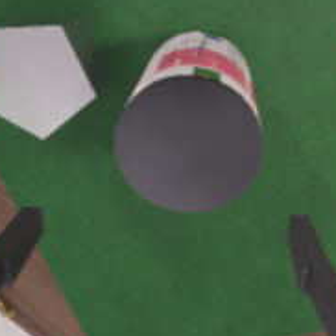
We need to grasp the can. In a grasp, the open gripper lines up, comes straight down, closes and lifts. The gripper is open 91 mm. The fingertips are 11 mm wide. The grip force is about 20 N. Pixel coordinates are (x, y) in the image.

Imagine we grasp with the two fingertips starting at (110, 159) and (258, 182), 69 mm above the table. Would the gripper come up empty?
Yes
